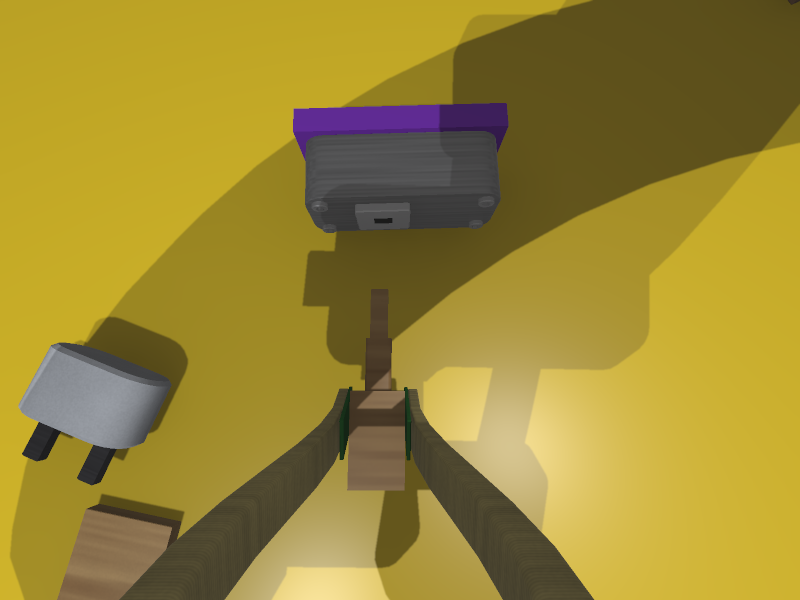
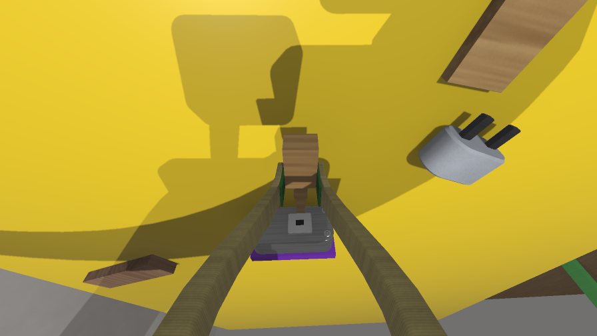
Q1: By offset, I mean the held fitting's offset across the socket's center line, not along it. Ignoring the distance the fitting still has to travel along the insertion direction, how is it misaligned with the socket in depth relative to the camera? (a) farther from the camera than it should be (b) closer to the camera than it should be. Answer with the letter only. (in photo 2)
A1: b
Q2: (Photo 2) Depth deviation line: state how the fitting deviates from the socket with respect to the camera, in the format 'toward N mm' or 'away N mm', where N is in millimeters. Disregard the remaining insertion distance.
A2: toward 5.2 mm
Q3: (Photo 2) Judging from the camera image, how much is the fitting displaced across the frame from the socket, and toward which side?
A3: 1.4 mm toward the right
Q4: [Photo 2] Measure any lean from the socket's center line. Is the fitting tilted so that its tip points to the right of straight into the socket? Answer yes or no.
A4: no
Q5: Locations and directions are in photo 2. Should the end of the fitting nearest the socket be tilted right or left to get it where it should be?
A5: right
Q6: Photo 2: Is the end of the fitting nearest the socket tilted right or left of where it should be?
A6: left
